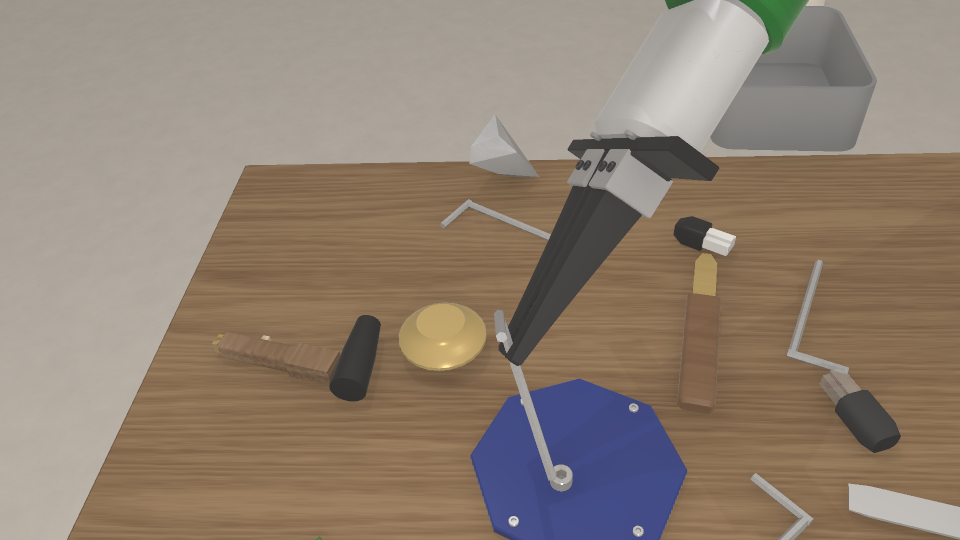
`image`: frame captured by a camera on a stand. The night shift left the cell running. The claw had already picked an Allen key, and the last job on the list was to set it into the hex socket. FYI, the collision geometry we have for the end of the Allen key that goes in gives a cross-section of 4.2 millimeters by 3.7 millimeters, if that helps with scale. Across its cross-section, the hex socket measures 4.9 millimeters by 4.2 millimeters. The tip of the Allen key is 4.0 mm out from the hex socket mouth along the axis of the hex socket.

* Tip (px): (552, 478)
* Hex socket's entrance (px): (561, 473)
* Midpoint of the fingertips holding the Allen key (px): (507, 358)
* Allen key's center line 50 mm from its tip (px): (517, 372)
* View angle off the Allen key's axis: 61°
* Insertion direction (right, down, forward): [0.05, 0.73, 0.69]
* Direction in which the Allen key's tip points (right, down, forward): [0.30, 0.92, 0.24]
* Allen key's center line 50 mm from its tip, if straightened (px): (553, 406)
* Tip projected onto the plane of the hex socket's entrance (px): (552, 483)
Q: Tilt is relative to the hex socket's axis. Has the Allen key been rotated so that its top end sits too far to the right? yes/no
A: no
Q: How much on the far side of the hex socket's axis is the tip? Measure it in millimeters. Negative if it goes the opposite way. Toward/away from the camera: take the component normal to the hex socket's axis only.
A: -5
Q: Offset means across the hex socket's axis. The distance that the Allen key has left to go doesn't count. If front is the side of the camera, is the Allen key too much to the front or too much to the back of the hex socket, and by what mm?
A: Too much to the front, 5 mm.
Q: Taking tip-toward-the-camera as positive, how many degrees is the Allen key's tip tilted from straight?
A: 27 degrees
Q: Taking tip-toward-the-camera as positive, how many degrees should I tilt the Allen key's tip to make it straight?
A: -27 degrees
